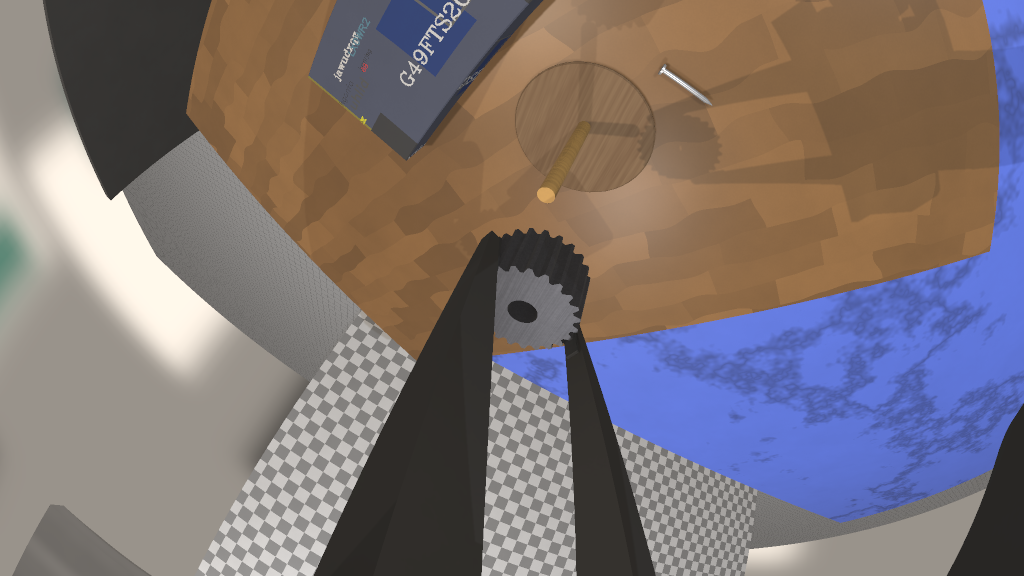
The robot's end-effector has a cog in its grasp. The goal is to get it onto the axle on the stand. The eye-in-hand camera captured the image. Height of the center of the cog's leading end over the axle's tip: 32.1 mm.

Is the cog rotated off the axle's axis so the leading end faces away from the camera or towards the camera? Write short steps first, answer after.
If it were straight, the cog would be seen about 47° from end-on
It's seen about 42° from end-on
Its back end leans 47 - 42 = 5° towards the camera, so its leading end points away from the camera
Final answer: Away

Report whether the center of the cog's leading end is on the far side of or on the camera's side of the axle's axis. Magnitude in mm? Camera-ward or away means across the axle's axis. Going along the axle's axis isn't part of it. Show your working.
Leading end at (538, 272), axle at (546, 195)
Gap along the axis ≈ 32.1 mm
Pushed straight on, it lands at (564, 214)
Its miss has a component of 8.8 px away from the camera
Scale that way ≈ 2.15 px/mm
Offset = 8.8 / 2.15 = 4.1 mm
Final answer: Far side, 4.1 mm

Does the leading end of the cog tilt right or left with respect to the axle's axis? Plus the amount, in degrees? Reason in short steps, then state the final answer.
Leading end at (538, 272)
10 mm back along its center line: (529, 293)
If it were straight, that would be at (527, 294)
The difference has a component of 1.2 px right
At about 3.4 px/mm, that's 1.2 / 3.4 = 0.4 mm
Its back end leans asin(0.4 / 10) = 2° that way, so its leading end points left
Final answer: Left, 2 deg

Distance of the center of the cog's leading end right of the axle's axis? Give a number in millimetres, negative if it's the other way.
9.2
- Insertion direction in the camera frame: [0.36, -0.69, 0.62]
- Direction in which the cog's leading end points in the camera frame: [0.30, -0.66, 0.69]
